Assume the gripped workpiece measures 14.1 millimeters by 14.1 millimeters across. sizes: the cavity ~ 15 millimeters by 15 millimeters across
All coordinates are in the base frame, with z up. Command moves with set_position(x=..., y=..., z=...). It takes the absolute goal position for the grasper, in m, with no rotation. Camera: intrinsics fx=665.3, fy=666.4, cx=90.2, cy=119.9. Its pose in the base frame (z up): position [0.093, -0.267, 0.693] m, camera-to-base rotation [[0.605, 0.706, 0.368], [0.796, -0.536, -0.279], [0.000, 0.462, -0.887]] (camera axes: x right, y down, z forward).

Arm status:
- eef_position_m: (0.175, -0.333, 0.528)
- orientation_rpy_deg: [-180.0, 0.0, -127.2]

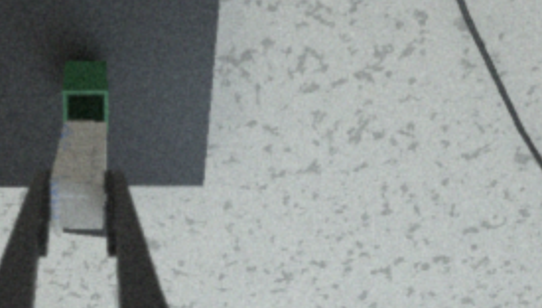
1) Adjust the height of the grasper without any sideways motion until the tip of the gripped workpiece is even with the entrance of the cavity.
set_position(x=0.175, y=-0.333, z=0.488)
